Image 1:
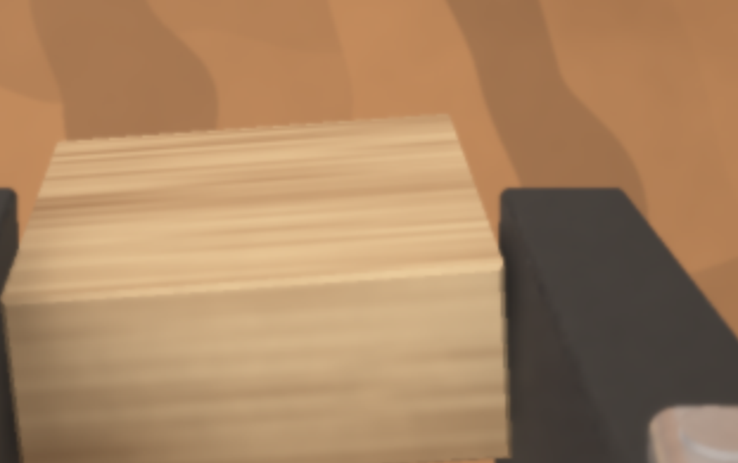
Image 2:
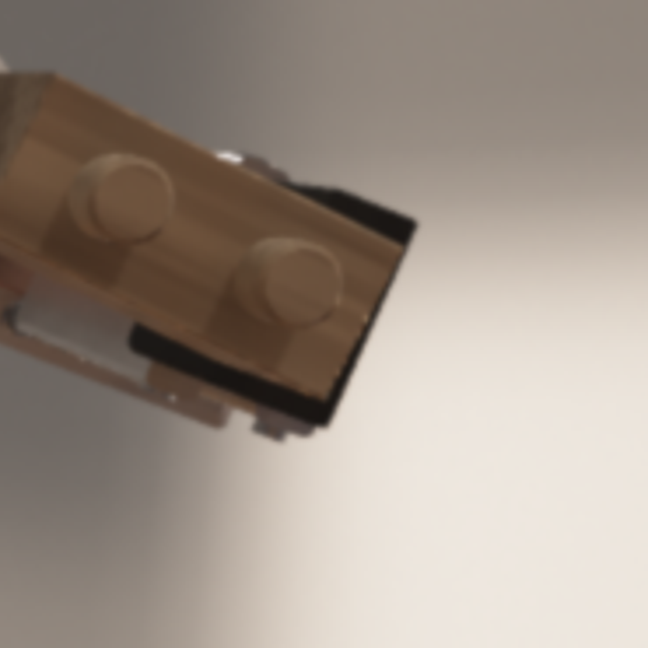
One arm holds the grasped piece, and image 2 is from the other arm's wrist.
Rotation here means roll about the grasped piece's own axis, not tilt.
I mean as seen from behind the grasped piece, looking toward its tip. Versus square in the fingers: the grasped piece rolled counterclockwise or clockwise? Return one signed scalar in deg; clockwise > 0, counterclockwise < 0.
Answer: -4.4
